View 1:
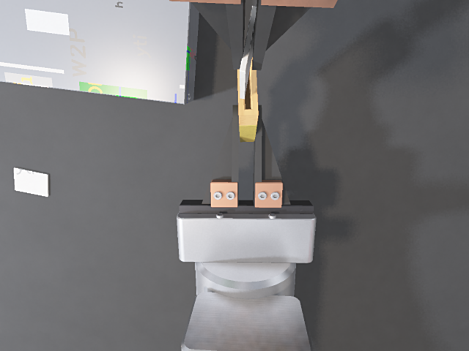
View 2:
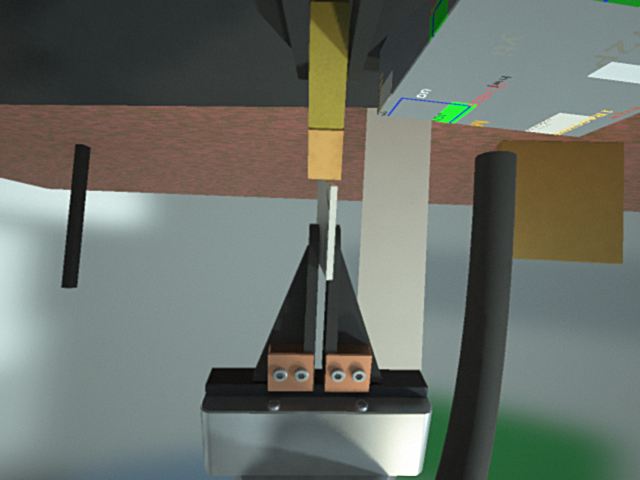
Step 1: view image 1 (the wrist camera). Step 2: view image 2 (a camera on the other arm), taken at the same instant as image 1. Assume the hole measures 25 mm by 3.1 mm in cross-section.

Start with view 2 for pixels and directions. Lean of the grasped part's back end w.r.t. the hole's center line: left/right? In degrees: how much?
1° left
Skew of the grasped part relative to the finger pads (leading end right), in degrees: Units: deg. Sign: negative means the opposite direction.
0
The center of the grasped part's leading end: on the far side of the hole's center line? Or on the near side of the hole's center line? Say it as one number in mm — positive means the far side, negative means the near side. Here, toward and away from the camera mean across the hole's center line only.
2
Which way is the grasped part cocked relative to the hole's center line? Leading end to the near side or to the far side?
Far side
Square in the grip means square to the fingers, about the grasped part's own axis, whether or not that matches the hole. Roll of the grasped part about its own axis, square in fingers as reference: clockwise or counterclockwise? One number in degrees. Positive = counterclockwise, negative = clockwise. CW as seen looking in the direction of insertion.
-8
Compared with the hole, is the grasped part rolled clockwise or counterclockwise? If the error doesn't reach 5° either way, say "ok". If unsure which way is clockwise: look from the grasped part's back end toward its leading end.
Clockwise
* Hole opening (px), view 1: (247, 85)
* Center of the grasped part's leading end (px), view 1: (246, 74)
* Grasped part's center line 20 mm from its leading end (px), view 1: (247, 54)
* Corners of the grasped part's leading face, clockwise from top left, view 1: (249, 49), (253, 50), (244, 99), (239, 98)
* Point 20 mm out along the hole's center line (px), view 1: (248, 61)
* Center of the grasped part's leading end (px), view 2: (327, 180)
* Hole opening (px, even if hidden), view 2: (326, 165)
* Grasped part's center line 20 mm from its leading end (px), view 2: (324, 235)
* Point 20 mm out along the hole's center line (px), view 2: (324, 220)
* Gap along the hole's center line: 6 mm
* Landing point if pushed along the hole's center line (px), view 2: (327, 163)
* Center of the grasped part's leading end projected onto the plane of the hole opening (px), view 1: (246, 80)
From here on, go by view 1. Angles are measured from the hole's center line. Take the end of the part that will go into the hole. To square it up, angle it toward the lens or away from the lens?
Toward the lens
